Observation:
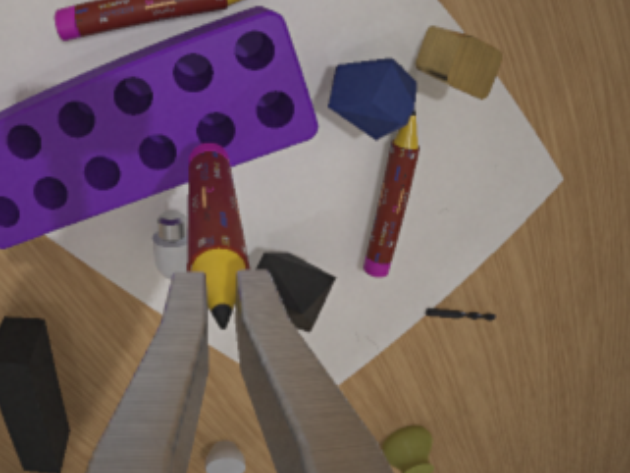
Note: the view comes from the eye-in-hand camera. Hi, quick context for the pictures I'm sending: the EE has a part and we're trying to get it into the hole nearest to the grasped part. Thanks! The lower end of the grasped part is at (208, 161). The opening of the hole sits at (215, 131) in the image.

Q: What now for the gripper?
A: Shift the part 5 mm right and 7 mm towards the camera. Then slide it straight in.

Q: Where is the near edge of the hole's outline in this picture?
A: (213, 112)

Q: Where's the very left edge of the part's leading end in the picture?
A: (191, 163)

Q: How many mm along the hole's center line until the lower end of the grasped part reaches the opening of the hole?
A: Hard to tell from this far: about 5 to 28 mm. A closer look would help.

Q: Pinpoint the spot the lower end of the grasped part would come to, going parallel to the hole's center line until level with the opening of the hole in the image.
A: (207, 146)

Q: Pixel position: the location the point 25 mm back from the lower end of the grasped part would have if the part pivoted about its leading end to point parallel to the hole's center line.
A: (211, 185)
